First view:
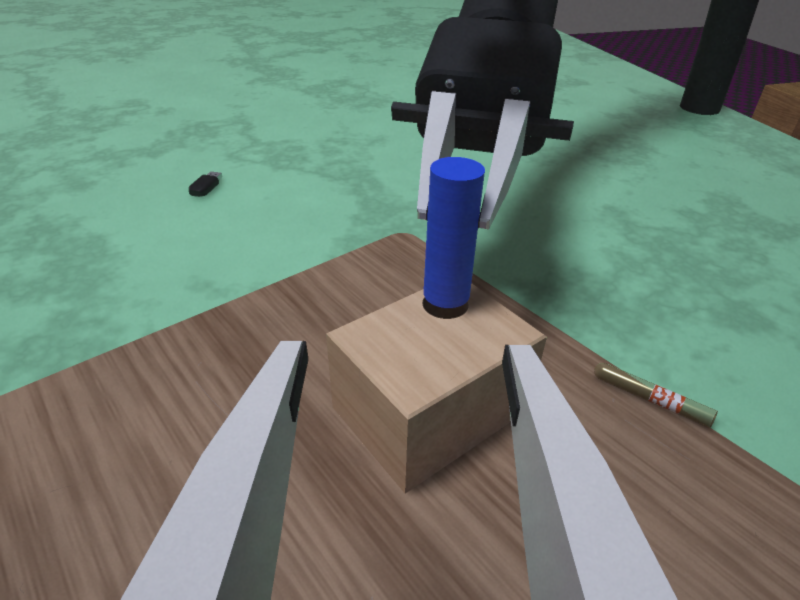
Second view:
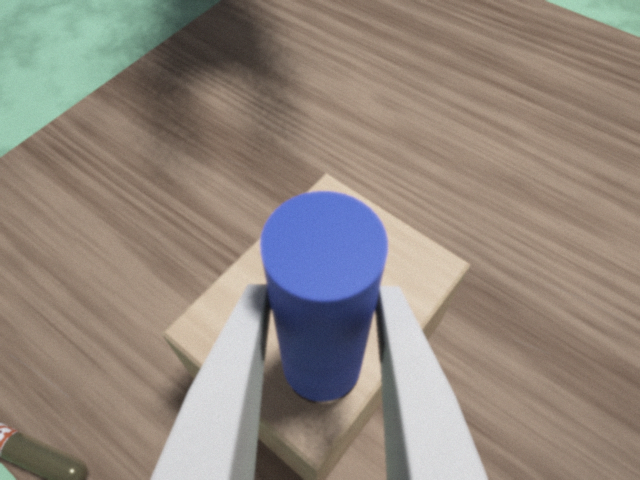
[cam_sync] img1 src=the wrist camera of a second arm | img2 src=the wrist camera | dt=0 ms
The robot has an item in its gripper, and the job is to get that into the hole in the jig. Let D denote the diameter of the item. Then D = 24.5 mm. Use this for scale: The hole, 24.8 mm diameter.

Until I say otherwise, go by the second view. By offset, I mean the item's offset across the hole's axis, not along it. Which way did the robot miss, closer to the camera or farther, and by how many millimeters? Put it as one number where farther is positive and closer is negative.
-1 mm
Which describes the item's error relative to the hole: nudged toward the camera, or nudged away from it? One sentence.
It's nudged toward the camera.
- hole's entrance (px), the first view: (445, 303)
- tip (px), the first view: (446, 293)
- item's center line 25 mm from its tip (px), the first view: (450, 253)
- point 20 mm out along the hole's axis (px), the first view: (447, 273)
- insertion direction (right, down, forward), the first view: [-0.02, 0.79, 0.62]
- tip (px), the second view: (322, 361)
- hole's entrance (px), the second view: (322, 365)
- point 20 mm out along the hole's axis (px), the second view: (322, 343)
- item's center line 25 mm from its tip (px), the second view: (322, 331)
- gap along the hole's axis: 7 mm
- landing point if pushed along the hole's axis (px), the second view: (322, 367)
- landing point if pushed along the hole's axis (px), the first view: (445, 302)
